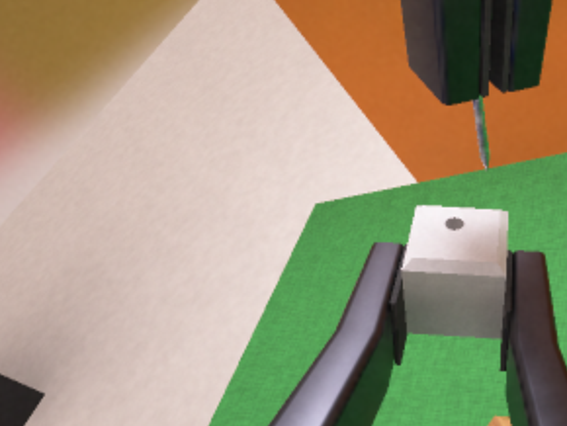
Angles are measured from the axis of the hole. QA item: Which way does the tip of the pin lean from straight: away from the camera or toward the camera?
The tip leans 10° toward the camera.
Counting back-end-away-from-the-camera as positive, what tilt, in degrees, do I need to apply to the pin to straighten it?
-10 degrees
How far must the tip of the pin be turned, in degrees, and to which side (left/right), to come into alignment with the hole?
9 degrees, left
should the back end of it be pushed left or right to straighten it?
right
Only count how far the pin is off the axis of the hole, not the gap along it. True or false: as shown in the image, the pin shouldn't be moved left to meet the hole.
False
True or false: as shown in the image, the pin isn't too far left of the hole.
True
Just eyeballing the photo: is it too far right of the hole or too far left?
It's too far right.
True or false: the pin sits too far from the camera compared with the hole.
True
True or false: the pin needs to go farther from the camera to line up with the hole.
False
